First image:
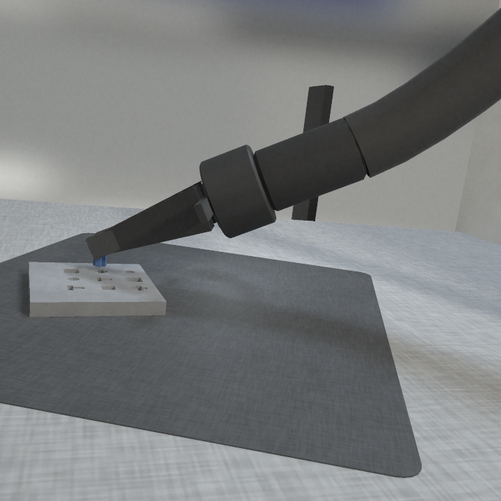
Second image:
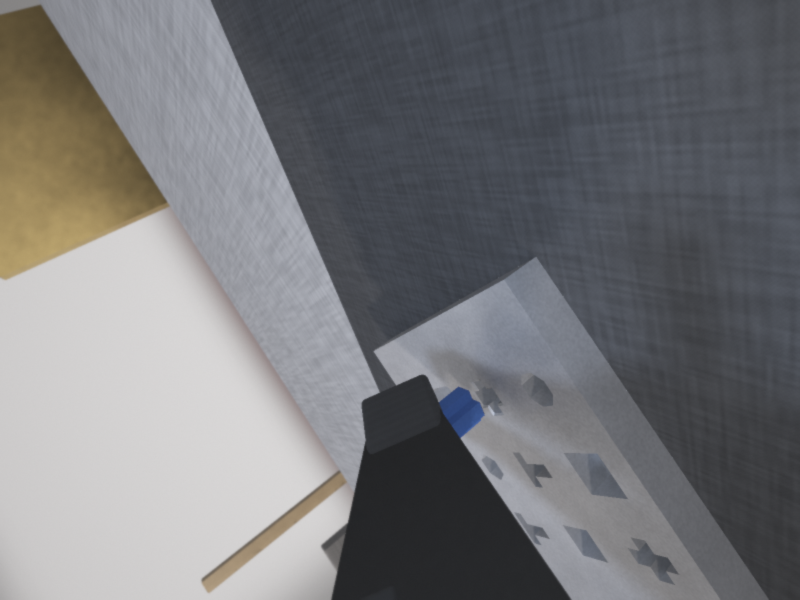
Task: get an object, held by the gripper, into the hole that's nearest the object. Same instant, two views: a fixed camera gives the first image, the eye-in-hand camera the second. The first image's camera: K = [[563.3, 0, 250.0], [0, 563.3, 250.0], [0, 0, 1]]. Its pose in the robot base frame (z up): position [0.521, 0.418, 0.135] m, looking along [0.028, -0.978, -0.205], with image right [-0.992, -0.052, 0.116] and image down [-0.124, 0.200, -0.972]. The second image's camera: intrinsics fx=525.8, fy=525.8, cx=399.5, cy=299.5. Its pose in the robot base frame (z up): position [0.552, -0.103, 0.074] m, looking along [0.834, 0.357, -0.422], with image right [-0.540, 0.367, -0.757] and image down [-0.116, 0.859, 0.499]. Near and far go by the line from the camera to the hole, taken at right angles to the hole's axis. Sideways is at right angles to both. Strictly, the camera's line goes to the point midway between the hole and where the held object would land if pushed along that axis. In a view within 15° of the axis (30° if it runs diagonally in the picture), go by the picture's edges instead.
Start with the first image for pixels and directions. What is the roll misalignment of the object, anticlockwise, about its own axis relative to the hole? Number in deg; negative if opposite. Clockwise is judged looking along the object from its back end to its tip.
-24
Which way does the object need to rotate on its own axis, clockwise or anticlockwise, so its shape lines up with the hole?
Anticlockwise
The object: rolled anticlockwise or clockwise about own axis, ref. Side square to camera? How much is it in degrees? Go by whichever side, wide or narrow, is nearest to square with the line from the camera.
Hard to tell from this view: somewhere between 42 degrees clockwise and 4 degrees clockwise. I'd look again from closer, or from another side.
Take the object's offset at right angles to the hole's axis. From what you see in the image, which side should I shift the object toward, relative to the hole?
The right
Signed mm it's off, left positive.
1.2 mm
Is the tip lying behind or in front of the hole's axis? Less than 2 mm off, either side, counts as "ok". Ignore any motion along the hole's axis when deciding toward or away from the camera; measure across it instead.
ok
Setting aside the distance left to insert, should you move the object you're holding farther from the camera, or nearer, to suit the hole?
Nearer
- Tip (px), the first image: (99,265)
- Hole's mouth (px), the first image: (100,271)
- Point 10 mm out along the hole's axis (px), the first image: (101,259)
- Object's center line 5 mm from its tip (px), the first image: (100,259)
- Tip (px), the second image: (470,402)
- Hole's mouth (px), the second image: (487,398)
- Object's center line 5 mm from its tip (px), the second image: (456,414)
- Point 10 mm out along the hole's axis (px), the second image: (460,420)
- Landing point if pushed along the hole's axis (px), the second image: (481,393)
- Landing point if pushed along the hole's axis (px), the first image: (99,270)
